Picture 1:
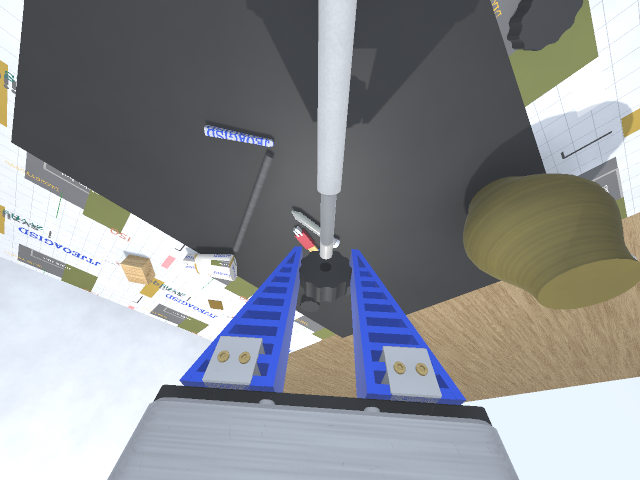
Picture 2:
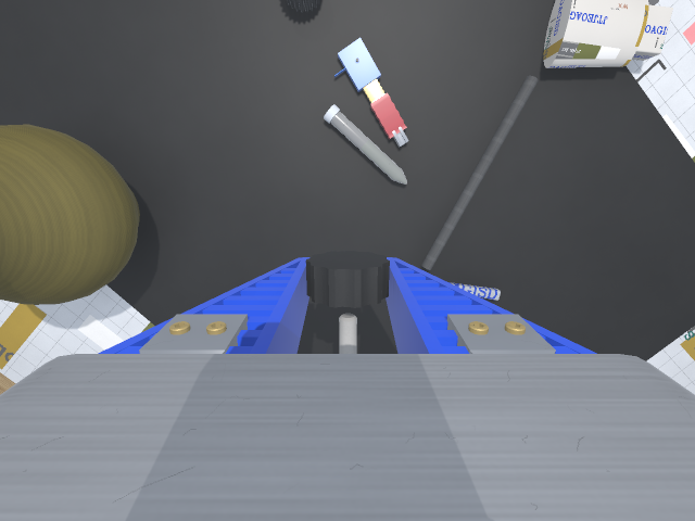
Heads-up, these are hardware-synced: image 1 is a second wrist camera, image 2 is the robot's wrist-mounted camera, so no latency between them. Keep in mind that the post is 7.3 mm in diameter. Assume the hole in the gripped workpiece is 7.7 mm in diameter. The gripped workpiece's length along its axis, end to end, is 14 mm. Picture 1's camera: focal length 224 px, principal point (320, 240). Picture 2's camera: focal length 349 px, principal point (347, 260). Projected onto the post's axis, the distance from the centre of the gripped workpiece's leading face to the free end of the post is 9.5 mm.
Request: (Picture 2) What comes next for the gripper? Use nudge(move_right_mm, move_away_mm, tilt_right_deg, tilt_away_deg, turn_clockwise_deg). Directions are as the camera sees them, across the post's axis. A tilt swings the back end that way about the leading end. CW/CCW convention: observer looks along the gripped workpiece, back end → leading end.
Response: nudge(0.1, 0.0, 0, 0, 0)
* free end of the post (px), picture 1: (325, 256)
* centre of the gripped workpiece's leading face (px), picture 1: (325, 267)
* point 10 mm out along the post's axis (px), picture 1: (325, 267)
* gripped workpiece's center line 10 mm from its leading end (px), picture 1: (325, 277)
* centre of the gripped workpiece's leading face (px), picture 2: (347, 293)
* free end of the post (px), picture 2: (348, 315)
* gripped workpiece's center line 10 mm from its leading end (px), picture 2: (347, 269)
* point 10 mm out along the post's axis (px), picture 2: (348, 292)
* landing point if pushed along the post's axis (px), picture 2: (347, 315)
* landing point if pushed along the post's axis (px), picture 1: (326, 256)
